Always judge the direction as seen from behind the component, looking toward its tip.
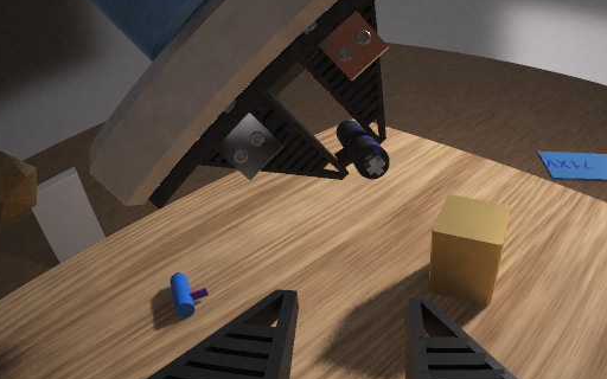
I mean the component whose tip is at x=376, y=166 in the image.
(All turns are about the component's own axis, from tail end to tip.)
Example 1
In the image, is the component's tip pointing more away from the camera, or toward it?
toward
